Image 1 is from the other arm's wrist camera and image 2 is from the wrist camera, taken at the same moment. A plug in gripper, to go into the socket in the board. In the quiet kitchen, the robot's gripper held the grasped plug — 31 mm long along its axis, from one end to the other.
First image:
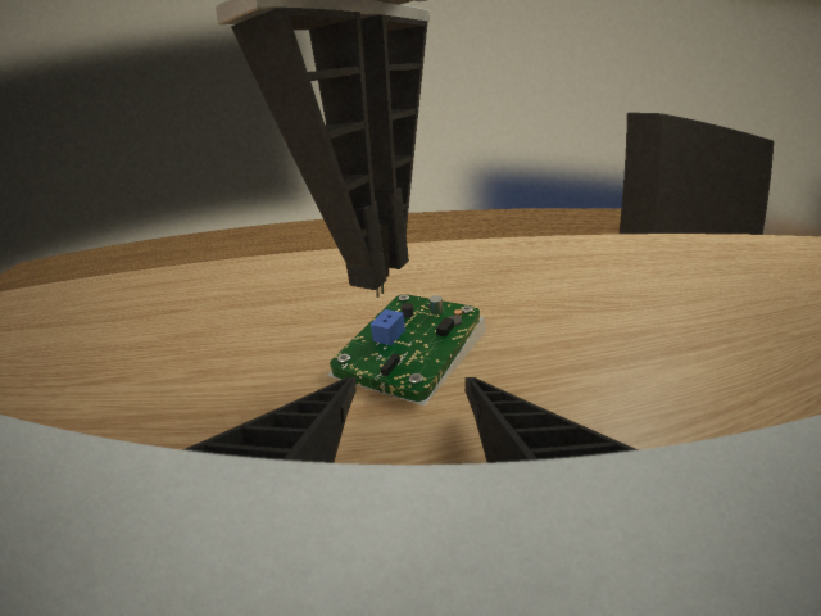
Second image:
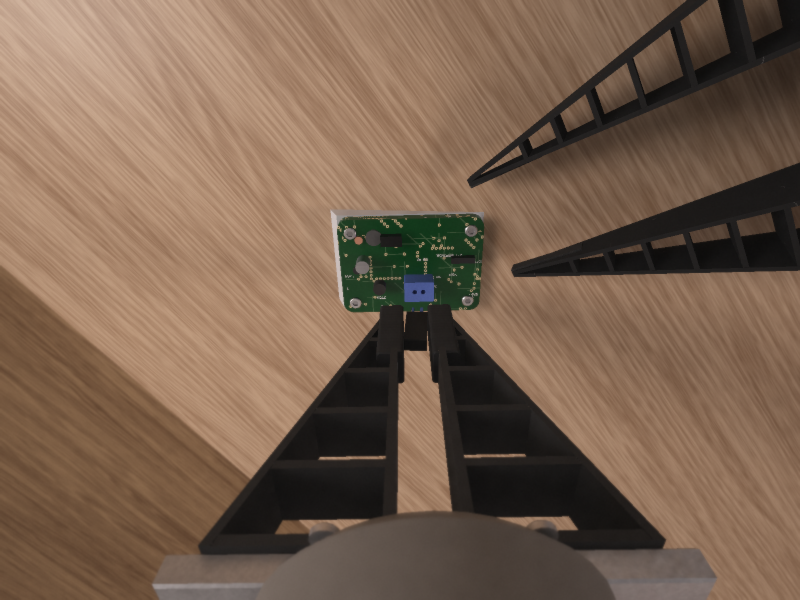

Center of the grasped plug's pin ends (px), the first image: [380, 295]
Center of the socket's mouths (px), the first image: [386, 318]
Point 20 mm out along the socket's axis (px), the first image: [380, 275]
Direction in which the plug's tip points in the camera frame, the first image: [0.00, 0.86, 0.51]
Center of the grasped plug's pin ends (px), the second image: [417, 308]
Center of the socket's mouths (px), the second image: [419, 292]
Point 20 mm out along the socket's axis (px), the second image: [421, 315]
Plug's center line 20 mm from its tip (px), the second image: [416, 331]
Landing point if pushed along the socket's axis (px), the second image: [416, 297]
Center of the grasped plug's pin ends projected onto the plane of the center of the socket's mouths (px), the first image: [383, 316]
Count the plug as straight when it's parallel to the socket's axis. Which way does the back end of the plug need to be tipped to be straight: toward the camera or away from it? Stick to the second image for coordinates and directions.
The back end needs to be tipped away from the camera.
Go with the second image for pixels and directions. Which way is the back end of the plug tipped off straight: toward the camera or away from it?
The back end is tipped toward the camera.
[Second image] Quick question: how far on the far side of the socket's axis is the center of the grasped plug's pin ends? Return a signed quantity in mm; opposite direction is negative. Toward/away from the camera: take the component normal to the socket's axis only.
2.4
